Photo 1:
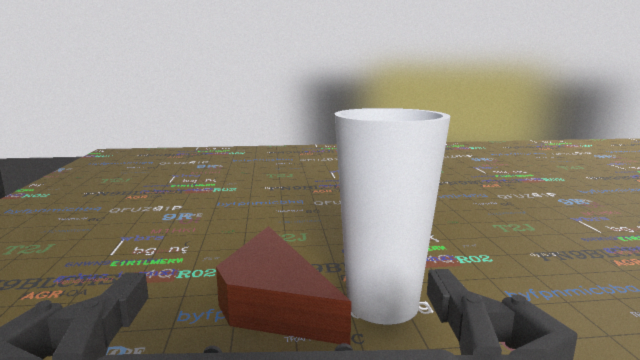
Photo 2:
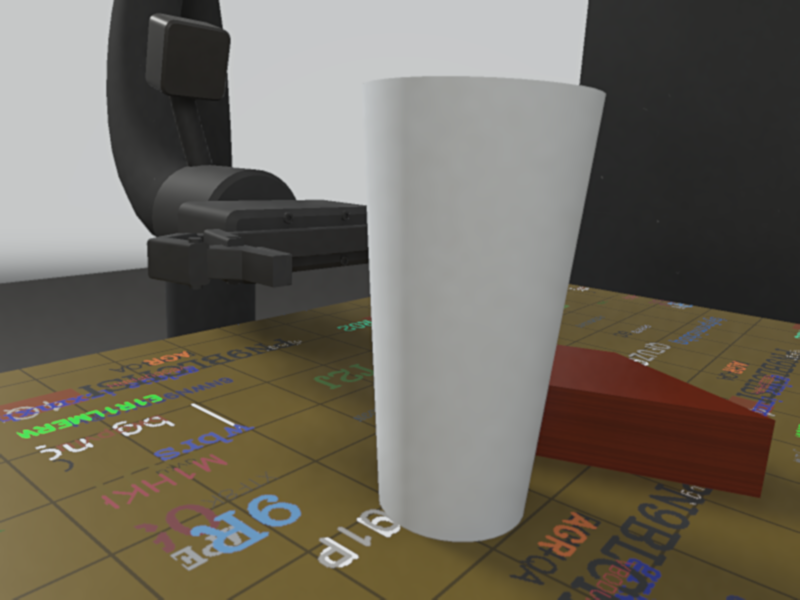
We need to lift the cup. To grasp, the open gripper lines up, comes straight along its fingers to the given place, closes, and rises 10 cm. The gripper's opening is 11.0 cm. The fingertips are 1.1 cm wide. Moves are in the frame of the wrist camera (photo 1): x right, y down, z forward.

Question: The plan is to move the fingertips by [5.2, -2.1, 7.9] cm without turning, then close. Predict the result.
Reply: It's held firmly, and lifts cleanly.
